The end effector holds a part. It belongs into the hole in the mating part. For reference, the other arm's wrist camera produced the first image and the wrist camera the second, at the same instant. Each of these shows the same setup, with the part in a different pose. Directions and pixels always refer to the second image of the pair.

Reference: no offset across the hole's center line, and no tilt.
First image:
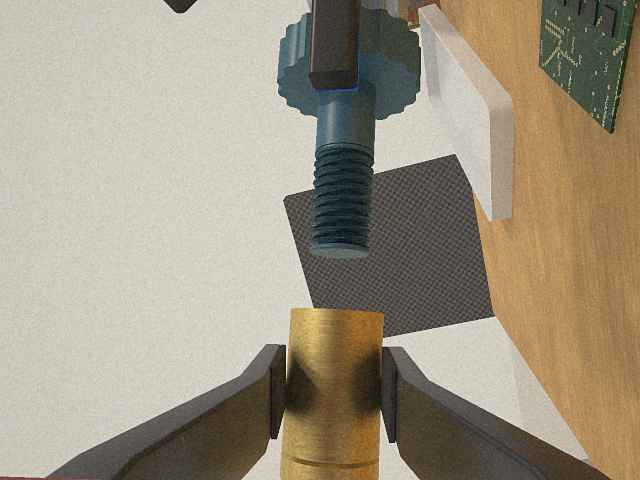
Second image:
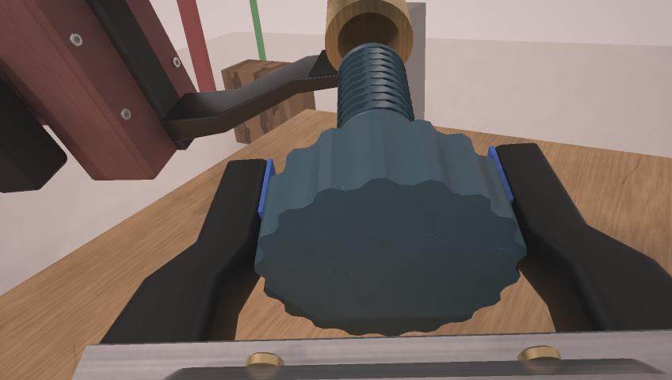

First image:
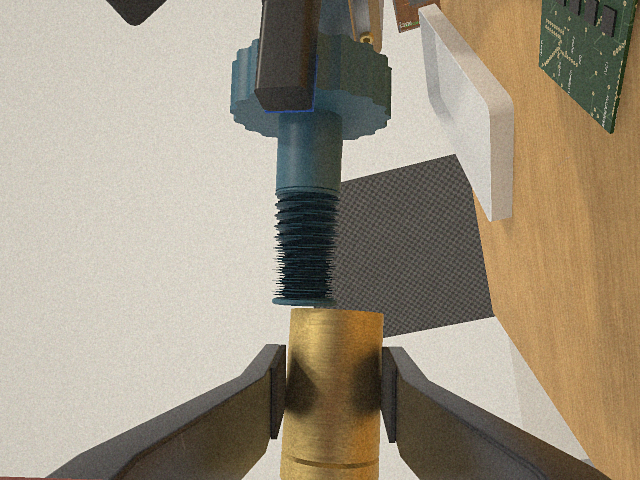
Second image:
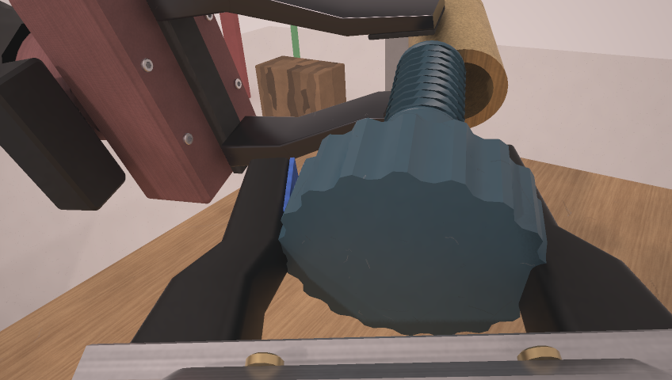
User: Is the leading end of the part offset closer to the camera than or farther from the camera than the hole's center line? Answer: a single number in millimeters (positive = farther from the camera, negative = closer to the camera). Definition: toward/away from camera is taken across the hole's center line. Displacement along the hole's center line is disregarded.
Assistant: -9.9
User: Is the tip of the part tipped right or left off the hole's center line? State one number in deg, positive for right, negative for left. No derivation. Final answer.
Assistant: +7
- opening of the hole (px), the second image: (458, 93)
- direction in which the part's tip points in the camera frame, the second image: [0.22, -0.70, 0.68]
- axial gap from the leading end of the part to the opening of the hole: 1.2 mm

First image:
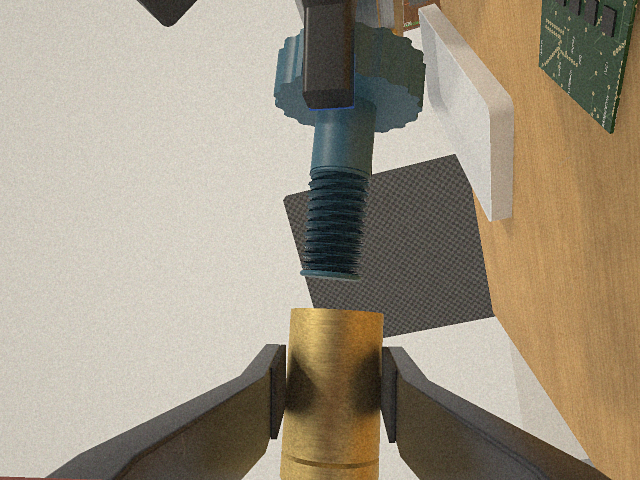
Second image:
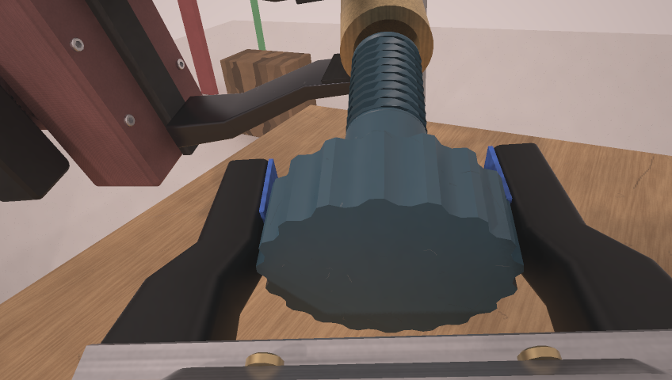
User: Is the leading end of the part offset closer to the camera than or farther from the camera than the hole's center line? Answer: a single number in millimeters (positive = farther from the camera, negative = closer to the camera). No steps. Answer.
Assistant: -2.6
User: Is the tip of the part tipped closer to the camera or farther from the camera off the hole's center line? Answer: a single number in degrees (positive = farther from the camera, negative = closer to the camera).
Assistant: -3
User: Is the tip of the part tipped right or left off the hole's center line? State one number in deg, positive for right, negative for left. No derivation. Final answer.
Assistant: +4
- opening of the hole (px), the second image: (386, 51)
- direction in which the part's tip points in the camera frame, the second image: [0.08, -0.76, 0.64]
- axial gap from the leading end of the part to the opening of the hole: 10.1 mm
